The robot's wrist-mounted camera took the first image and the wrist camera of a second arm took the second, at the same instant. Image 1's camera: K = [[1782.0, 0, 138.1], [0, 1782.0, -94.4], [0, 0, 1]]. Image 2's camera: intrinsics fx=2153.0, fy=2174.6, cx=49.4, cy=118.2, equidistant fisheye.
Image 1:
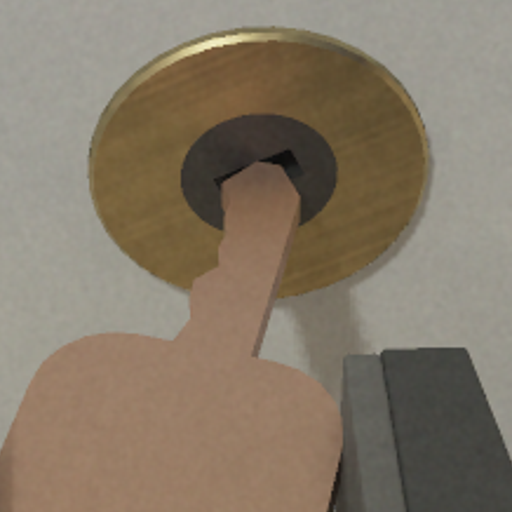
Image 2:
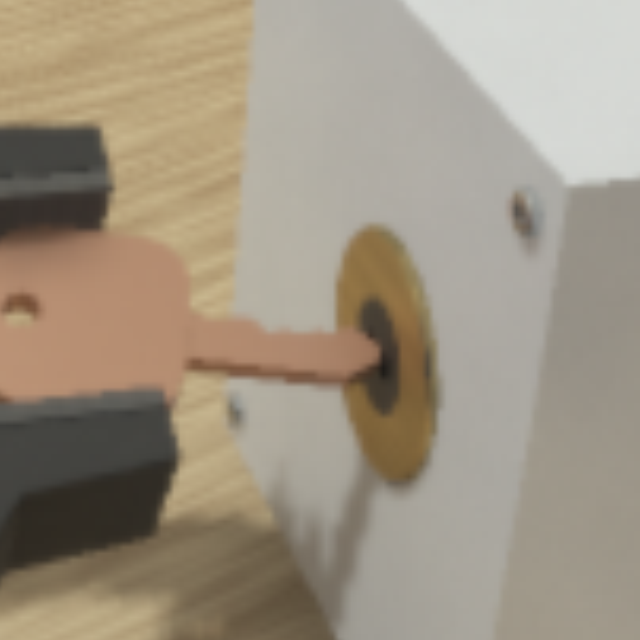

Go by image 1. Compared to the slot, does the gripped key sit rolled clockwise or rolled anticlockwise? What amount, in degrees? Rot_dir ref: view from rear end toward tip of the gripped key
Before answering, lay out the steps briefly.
Across its tip, its midline runs from (256, 173) to (280, 177)
Matched to the slot, that would run from (257, 177) to (279, 173)
So it's rolled about 26° clockwise
=> 26 degrees clockwise
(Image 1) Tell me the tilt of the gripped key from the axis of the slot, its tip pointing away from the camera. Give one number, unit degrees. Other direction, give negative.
-2
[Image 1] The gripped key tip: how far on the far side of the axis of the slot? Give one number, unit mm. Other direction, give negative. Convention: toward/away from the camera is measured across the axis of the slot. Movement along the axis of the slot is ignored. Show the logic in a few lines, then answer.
Image 1: tip at (268, 175), slot at (259, 176)
Image 2: tip at (376, 359), slot at (378, 355)
Let g be the gap along the axis, d the offset away from image 1's camera, and s the offset to the right in image 1
s ≈ 0.7 mm
In image 1 it looks 0.0 mm out along the axis: 0.64 g + 0.77 d = 0.0
In image 2 it looks 0.2 mm out along the axis: 0.94 g + 0.28 d - 0.2 s = 0.2
Solving: g = 0.5 mm, d = -0.4 mm
=> -0.4
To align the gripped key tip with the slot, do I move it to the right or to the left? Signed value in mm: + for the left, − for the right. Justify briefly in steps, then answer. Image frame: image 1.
Tip at (268, 175), slot at (259, 176)
Gap along the axis ≈ 0.5 mm
Pushed straight in, it lands at (268, 171)
Its miss has a component of 9.6 px to the right
Scale that way ≈ 13.01 px/mm
Offset = 9.6 / 13.01 = 0.7 mm
=> 0.7
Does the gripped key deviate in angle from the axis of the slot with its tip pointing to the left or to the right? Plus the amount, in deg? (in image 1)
17 degrees right
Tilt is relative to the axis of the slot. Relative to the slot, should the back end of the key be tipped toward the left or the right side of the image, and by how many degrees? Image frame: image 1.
Toward the right side, 17 degrees
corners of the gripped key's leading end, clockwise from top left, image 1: (257, 161), (280, 165), (280, 189), (256, 185)
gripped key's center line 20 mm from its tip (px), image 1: (203, 371)
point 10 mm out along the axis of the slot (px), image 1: (269, 265)
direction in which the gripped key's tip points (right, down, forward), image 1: [0.28, -0.54, 0.79]
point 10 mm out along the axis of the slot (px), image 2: (285, 367)
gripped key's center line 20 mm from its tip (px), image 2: (180, 337)
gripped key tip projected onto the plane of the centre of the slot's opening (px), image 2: (381, 359)
